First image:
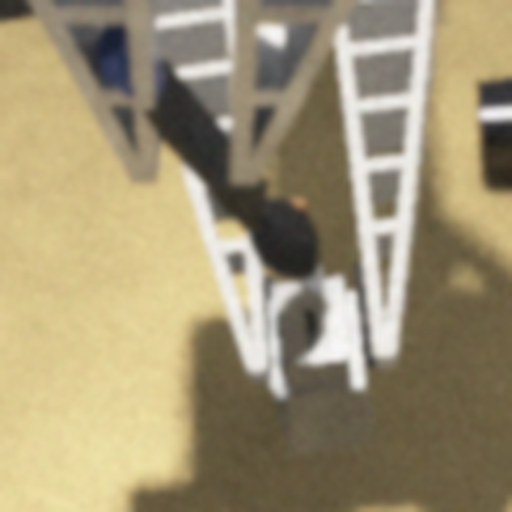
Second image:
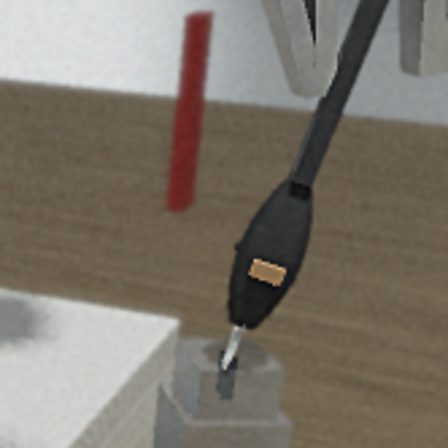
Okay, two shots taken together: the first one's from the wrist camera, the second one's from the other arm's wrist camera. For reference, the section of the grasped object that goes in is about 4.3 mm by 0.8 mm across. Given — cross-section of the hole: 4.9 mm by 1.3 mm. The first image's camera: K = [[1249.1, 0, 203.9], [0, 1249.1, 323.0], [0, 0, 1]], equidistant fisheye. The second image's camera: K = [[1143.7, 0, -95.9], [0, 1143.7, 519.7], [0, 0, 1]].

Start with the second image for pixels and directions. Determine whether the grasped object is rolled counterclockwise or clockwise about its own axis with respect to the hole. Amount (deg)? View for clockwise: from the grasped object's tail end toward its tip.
Can't tell exactly from this view: probably between 28° clockwise and 8° counterclockwise. A closer look or another angle would help.
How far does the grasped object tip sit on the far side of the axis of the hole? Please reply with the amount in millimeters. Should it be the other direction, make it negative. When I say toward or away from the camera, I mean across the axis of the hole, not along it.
-6.6
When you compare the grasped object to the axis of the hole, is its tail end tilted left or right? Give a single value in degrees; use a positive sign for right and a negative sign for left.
15
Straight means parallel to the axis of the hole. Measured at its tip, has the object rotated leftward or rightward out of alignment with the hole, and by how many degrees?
Leftward, 15°
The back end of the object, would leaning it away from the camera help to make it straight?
No
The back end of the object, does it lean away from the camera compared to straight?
Yes
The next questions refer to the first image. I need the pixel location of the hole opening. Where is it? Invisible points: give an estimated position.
[310, 321]
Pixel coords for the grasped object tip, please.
[322, 283]
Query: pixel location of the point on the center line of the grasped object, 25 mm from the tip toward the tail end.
[251, 201]
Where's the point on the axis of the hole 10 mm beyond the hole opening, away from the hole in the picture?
[302, 284]
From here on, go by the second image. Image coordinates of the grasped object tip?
[223, 366]
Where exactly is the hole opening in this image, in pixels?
[228, 354]
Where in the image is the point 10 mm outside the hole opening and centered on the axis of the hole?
[238, 278]
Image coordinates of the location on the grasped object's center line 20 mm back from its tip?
[288, 209]
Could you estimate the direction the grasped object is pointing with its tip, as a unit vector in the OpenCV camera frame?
[-0.28, 0.89, 0.37]
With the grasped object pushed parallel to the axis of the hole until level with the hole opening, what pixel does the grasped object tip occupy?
[223, 369]
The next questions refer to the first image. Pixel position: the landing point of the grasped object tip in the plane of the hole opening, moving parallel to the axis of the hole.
[322, 284]
